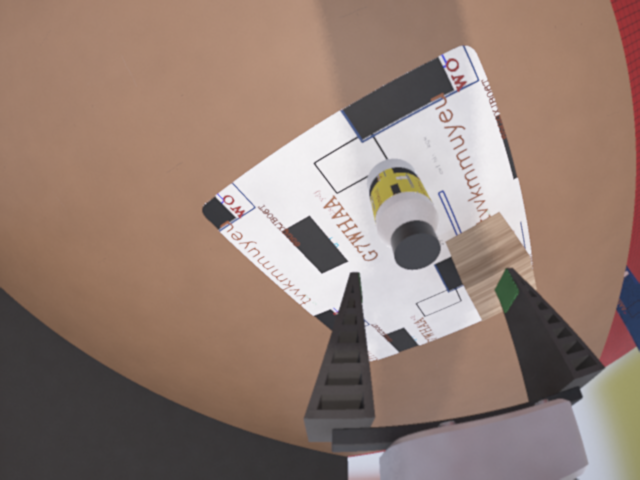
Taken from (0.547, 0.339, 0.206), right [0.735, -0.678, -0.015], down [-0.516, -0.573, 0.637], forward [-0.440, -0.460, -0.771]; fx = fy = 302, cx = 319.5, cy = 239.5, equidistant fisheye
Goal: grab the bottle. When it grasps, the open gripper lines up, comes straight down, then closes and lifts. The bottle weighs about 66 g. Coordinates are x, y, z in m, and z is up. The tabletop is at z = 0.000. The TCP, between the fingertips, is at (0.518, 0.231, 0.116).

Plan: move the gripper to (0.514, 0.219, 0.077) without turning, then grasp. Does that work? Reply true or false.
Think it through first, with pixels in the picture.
Open fingertips: (360, 247) and (474, 246)
Their height above the table: 0.077 m
Way in: clear.
The fingers overlap it by 0.005 m from their tips.
Width at the pads: 0.027 m
Once gripped, the pads press on it head-on.
Weight: about 66 g
Center of mass: (402, 207), 0.000 m horizontally from the middle of where it's gripped
The pads can hold that.
Answer: true

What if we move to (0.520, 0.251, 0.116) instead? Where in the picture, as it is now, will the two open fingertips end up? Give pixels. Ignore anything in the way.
(331, 257) and (490, 255)

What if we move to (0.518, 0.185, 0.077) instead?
(398, 274) and (496, 270)

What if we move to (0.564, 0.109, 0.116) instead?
(515, 336) and (582, 323)

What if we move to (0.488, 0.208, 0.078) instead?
(338, 278) and (447, 276)
